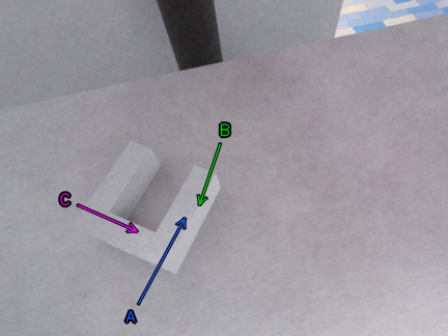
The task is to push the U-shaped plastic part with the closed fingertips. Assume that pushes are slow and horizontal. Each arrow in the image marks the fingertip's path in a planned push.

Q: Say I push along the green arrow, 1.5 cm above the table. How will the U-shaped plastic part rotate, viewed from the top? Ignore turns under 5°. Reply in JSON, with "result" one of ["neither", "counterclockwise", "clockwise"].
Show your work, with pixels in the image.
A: The push goes from (220, 143) to (199, 204).
In the image, it goes mostly down.
The center of mass is at (148, 211).
The push's line passes right of the center of mass.
Pushing down, right of the center of mass, turns it clockwise.
Answer: {"result": "clockwise"}
